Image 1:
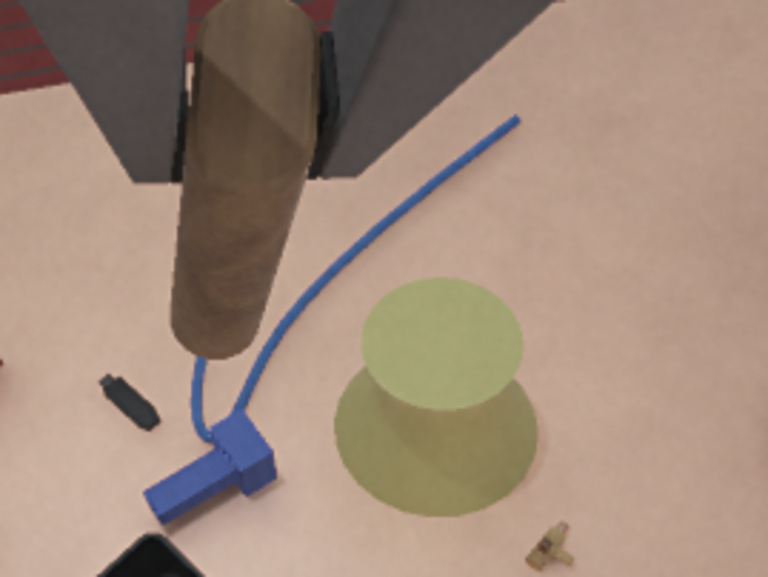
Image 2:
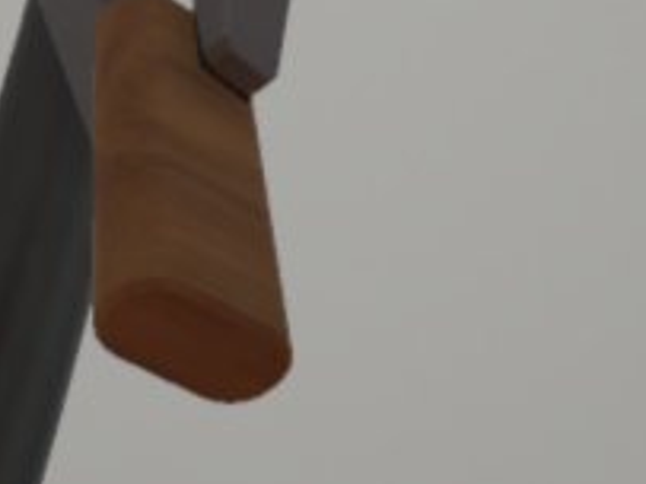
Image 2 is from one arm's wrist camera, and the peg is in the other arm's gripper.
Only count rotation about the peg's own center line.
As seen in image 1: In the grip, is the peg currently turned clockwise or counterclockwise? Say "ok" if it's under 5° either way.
clockwise
